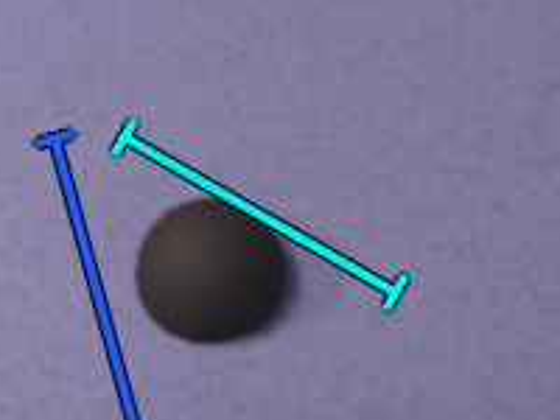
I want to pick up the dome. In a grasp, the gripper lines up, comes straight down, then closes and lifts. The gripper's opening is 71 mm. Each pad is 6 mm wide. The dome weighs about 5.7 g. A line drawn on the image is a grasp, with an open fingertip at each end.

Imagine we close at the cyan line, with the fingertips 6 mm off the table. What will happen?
It slips out as the fingers close.
